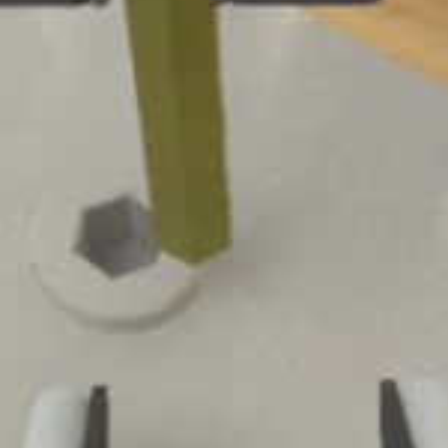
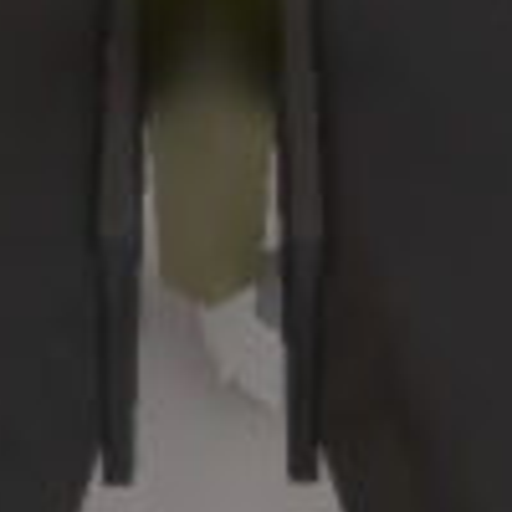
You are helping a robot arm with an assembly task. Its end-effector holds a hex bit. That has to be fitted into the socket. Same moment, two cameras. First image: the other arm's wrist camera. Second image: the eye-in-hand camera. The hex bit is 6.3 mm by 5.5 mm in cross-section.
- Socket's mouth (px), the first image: [121, 234]
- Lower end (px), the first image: [194, 230]
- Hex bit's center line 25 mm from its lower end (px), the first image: [176, 45]
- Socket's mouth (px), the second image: [312, 290]
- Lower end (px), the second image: [211, 254]
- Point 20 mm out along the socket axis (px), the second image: [309, 211]
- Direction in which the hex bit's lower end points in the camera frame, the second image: [-0.12, 0.23, 0.97]
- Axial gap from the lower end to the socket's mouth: 3.4 mm
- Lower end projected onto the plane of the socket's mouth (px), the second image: [213, 267]
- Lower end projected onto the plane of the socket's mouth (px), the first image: [194, 252]
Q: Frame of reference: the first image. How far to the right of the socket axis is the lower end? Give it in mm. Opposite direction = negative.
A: 5.4
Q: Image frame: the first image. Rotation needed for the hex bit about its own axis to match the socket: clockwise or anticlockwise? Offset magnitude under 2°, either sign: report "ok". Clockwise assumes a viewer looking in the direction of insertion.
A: Clockwise
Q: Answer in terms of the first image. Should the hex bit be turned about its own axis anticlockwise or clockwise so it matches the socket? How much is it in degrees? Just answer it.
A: Clockwise, 8°
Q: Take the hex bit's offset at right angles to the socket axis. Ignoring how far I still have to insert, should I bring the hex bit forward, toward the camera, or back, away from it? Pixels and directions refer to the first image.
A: I should bring it back.
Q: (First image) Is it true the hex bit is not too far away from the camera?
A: Yes
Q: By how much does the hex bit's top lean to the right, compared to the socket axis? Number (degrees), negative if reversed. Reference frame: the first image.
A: -2
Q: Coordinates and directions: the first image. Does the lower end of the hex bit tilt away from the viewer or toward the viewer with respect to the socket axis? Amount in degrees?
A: 0°
